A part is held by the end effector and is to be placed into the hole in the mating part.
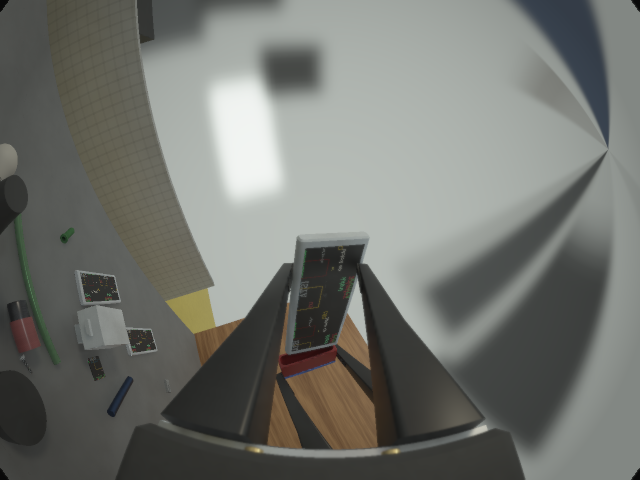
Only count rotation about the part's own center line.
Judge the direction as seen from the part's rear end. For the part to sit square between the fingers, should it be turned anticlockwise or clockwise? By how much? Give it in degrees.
Clockwise, 23 deg
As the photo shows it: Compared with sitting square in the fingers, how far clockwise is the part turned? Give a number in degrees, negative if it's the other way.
-23
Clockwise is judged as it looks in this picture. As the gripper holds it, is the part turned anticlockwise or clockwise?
Anticlockwise
